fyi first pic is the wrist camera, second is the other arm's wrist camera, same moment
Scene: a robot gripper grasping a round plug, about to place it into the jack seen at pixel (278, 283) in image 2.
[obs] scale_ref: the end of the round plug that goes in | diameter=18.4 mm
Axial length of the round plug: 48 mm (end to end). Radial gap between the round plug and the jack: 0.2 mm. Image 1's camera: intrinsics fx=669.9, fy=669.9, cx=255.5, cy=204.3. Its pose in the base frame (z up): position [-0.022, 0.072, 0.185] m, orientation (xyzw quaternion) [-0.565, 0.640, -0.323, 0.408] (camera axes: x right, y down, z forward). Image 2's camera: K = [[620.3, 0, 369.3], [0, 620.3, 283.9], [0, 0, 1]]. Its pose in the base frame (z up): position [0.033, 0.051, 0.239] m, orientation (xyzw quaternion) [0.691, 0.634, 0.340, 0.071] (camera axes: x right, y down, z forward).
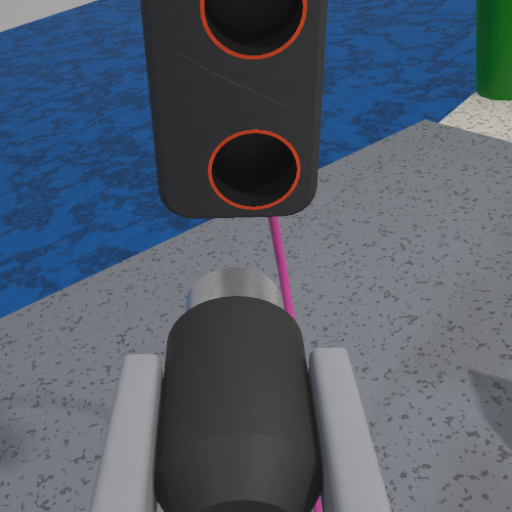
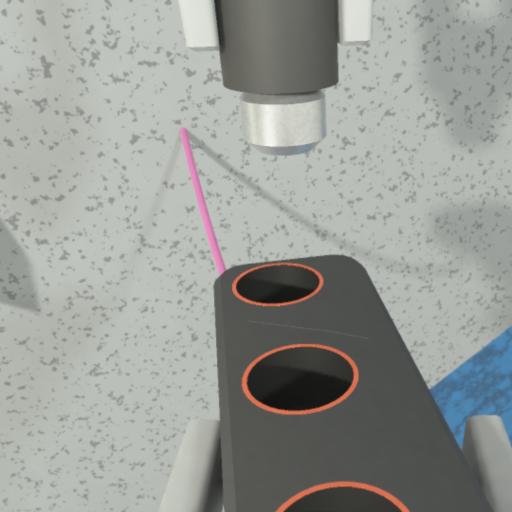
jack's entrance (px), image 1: (254, 171)
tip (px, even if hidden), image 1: (234, 295)
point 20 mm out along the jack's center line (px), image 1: (258, 223)
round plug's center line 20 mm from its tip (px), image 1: (236, 373)
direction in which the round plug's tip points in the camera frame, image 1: [-0.04, -0.55, 0.83]
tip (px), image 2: (286, 147)
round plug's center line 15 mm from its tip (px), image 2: (281, 77)
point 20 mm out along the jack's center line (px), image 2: (270, 199)
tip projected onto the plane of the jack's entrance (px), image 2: (294, 258)
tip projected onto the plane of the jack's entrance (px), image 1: (231, 215)
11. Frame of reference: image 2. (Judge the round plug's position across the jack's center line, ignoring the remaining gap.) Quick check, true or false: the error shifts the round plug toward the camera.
False
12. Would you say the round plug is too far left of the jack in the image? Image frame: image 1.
Yes
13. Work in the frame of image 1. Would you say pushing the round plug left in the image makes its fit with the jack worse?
Yes
